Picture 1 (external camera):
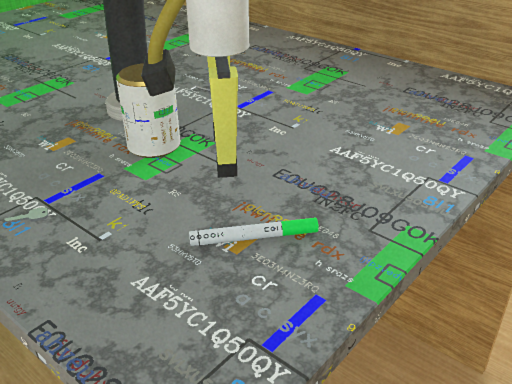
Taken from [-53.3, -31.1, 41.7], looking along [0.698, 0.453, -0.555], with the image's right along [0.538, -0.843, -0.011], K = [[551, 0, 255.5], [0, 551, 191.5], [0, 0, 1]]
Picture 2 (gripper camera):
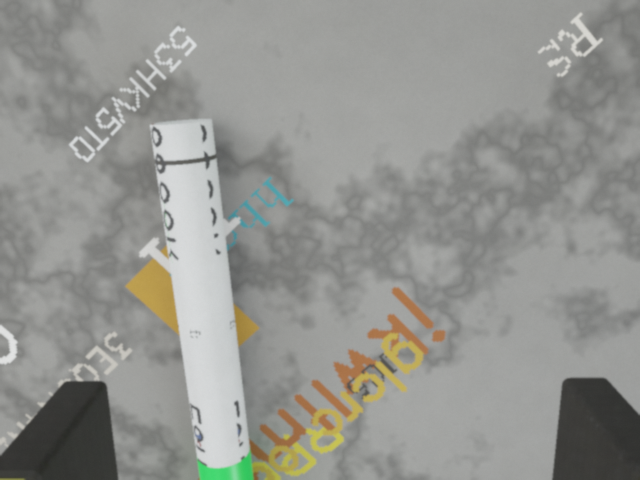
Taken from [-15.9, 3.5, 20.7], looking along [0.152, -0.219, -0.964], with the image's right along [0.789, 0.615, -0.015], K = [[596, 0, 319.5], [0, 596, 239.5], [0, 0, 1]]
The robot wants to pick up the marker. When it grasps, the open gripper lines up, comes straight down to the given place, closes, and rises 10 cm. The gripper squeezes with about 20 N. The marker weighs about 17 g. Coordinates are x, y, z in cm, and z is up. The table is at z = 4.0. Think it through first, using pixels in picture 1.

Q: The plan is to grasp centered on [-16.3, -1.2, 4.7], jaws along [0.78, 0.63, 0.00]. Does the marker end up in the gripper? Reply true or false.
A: Open fingertips: [209, 215] and [212, 254]
Their height above the table: 0.7 cm
Way in: clear.
The fingers overlap it by 0.9 cm from their tips.
Width at the pads: 1.5 cm
Once gripped, the pads press on it head-on.
Weight: about 17 g
Center of mass: [254, 231], 4.7 cm horizontally from the middle of where it's gripped
The pads can hold that.
Answer: true
